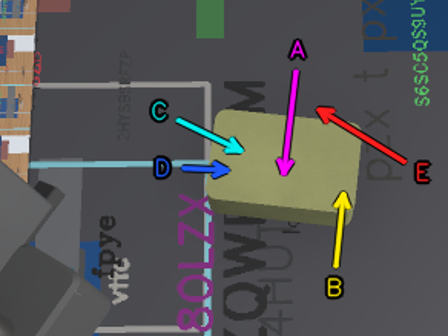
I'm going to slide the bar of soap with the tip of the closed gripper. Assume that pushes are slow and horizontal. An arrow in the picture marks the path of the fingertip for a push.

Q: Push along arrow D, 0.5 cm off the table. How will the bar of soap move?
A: It slides along with almost no turn.
